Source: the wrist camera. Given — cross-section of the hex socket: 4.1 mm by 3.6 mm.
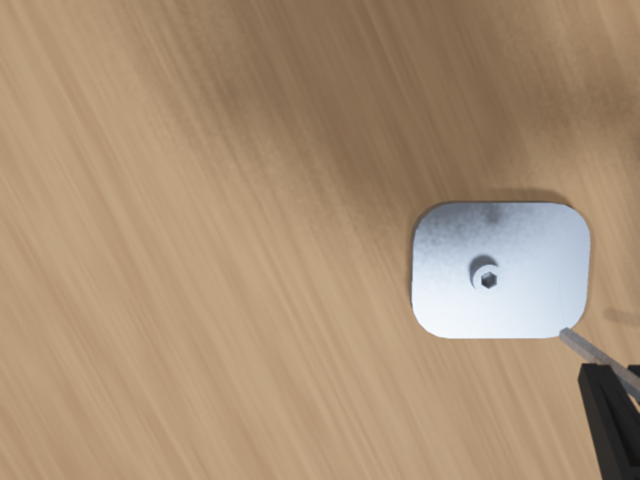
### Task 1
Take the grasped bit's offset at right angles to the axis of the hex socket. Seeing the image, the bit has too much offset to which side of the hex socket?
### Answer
The right

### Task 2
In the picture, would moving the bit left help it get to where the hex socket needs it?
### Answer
Yes

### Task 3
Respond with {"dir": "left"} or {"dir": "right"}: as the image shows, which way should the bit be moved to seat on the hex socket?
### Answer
{"dir": "left"}

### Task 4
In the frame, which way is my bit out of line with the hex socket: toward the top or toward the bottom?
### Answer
bottom

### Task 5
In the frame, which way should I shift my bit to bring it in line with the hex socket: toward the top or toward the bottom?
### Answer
top

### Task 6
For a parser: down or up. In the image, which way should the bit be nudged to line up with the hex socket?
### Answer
up
